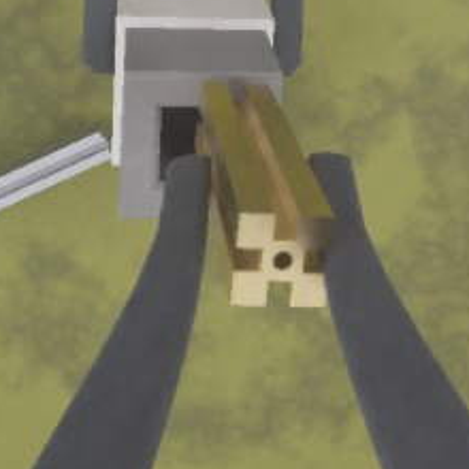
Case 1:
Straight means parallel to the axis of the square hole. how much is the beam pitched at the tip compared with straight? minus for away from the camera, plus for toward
-2.7°

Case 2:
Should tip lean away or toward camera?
toward

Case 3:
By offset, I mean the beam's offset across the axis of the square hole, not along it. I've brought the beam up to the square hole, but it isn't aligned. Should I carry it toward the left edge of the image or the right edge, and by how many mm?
The left edge, 5.4 mm

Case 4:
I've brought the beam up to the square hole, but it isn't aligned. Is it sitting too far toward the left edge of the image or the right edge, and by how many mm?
The right edge, 5.4 mm

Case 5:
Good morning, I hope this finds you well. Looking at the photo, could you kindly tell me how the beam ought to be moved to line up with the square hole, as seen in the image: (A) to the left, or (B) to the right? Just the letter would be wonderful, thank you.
A

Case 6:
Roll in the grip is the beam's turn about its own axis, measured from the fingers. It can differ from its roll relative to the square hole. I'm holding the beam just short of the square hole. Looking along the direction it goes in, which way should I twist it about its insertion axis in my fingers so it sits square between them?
Counterclockwise

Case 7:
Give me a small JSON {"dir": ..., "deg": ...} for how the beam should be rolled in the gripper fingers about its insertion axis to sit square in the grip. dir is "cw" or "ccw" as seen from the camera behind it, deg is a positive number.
{"dir": "ccw", "deg": 7.2}

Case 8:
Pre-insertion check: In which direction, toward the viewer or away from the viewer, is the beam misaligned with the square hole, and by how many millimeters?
Toward the viewer, 4.6 mm

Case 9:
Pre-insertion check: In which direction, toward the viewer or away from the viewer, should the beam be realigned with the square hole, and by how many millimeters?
Away from the viewer, 4.6 mm

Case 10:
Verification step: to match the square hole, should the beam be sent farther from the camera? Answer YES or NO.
YES

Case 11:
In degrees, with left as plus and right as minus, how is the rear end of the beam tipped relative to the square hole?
-2.1°

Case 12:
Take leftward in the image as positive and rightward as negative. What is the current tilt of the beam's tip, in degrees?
2.1°

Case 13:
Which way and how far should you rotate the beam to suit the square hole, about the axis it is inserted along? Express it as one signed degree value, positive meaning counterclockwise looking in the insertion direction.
+3.0°

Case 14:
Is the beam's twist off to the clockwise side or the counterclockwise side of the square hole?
clockwise

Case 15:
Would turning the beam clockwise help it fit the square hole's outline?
No.
